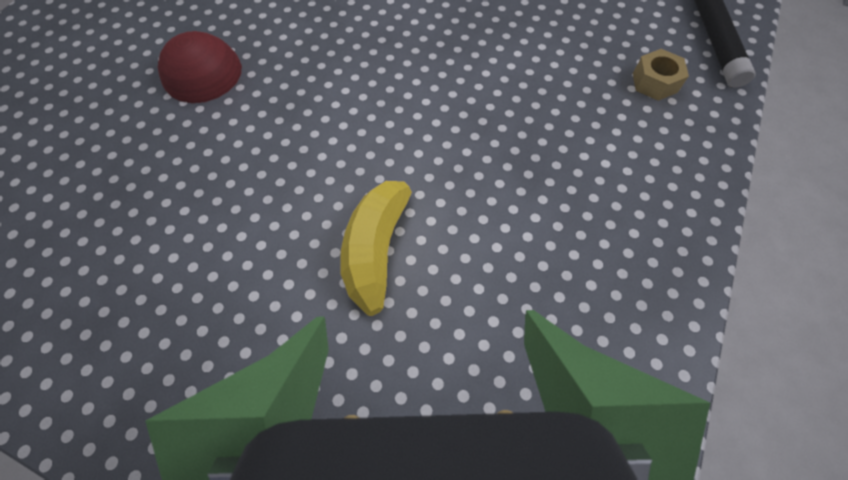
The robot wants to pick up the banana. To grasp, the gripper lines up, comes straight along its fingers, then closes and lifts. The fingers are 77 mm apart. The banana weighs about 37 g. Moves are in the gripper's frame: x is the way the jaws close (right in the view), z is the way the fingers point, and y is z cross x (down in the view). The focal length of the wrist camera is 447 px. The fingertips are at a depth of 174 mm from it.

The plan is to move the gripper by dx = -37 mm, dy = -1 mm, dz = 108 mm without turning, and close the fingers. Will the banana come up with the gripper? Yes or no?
Yes
